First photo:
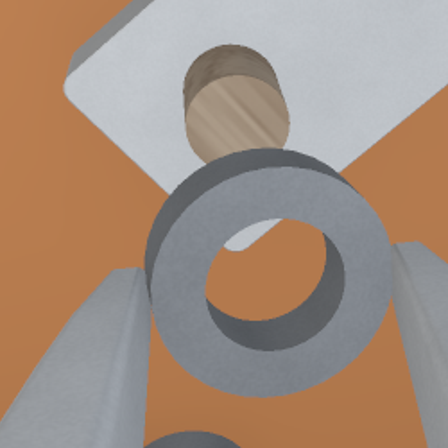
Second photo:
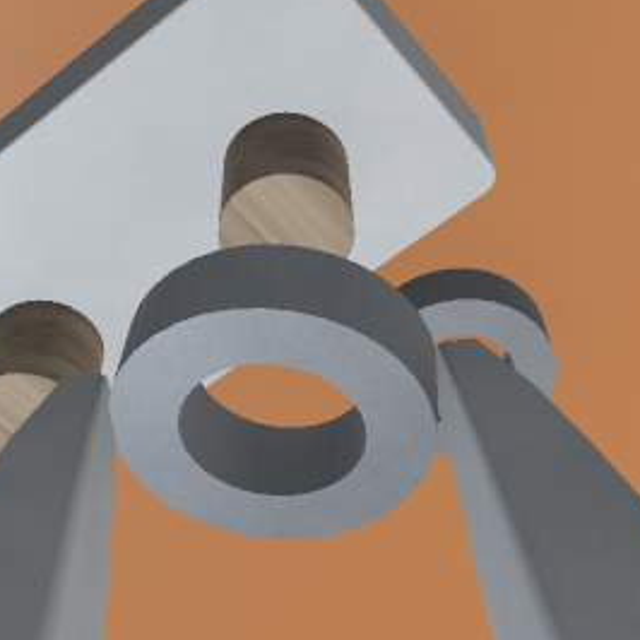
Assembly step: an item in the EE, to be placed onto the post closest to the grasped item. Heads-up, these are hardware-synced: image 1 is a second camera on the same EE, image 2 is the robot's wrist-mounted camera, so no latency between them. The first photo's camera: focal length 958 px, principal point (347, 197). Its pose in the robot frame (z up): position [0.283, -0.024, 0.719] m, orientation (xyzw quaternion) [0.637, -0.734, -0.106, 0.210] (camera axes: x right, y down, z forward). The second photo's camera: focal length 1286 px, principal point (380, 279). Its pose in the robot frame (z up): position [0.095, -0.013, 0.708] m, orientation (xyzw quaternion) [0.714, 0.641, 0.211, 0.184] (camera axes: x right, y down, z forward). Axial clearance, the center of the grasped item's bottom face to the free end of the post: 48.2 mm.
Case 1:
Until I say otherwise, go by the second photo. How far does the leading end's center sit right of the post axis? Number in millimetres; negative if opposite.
-1
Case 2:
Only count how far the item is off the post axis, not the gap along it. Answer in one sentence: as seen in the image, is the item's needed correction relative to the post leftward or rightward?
Its needed correction is rightward.
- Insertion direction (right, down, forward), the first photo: [-0.17, -0.42, 0.89]
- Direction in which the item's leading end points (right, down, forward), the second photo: [0.05, -0.63, 0.77]
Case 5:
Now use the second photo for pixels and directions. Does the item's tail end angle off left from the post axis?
Yes
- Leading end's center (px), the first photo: (261, 259)
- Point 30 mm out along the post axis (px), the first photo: (249, 180)
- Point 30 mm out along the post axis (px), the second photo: (287, 335)
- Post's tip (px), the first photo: (238, 125)
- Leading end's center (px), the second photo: (282, 365)
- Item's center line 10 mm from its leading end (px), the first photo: (273, 280)
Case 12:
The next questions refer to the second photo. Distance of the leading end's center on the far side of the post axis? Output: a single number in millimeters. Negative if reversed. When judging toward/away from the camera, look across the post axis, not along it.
-8
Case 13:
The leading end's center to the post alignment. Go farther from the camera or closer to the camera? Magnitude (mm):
8 mm farther
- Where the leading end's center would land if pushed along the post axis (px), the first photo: (242, 157)
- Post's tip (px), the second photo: (286, 234)
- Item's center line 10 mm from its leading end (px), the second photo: (274, 417)
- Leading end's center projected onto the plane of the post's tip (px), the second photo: (282, 194)
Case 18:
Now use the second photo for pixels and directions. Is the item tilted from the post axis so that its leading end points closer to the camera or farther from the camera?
Closer
